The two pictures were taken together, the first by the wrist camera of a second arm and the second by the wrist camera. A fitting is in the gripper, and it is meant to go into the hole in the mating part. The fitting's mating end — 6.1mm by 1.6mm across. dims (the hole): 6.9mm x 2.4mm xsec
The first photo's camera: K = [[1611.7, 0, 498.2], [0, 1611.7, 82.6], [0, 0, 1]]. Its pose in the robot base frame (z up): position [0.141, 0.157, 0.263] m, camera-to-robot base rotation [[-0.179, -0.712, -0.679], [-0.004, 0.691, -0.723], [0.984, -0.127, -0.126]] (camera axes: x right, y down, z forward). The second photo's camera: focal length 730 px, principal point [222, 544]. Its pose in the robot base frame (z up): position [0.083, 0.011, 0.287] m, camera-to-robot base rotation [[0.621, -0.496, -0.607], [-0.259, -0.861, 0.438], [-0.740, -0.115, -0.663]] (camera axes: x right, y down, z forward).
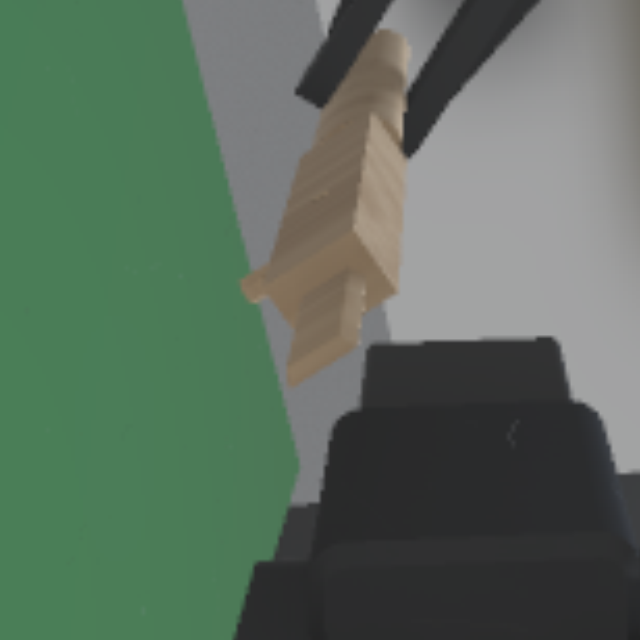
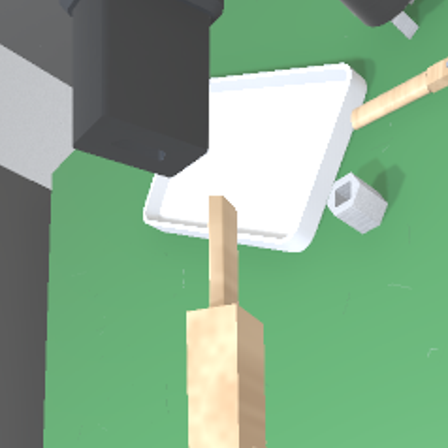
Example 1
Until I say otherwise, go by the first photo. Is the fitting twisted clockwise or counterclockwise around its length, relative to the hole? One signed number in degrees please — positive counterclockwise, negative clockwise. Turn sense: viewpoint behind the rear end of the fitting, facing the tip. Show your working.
Across its tip, its midline runs from [284, 380] to [351, 338]
Matched to the hole, that would run from [277, 361] to [358, 358]
So it's rolled about 32° clockwise
Answer: -32

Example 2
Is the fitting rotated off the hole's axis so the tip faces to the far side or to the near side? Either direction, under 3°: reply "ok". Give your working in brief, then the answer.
Tip at [317, 359]
50 mm back along its center line: [352, 164]
If it were straight, that would be at [352, 194]
The difference has a component of 30.7 px to the near side
At about 9.47 px/mm, that's 30.7 / 9.47 = 3.2 mm
Its rear end leans asin(3.2 / 50) = 4° that way, so its tip points to the far side
Answer: Far side

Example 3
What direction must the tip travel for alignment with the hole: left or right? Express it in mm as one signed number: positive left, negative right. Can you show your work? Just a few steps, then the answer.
Tip at [317, 359], hole at [464, 402]
Gap along the axis ≈ 4.3 mm
Pushed straight in, it lands at [313, 380]
Its miss has a component of 152.6 px left
Scale that way ≈ 14.26 px/mm
Offset = 152.6 / 14.26 = 10.7 mm
Answer: -10.7
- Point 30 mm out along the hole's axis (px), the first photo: [458, 278]
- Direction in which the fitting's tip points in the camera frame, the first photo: [0.04, 0.24, -0.97]
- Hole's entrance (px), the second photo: [140, 149]
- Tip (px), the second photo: [224, 203]
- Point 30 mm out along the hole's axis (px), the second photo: [138, 408]
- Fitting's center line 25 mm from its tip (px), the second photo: [227, 406]
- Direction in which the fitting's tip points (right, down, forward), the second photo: [-0.02, -1.00, 0.00]
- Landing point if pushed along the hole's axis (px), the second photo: [224, 167]

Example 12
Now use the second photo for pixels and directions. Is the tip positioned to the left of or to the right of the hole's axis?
Right

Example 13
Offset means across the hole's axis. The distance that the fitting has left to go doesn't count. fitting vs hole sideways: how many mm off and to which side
10.1 mm, right

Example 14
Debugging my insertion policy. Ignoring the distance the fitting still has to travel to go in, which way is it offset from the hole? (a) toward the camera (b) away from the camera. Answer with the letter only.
b

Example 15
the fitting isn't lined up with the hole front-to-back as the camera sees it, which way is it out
back, away from the camera
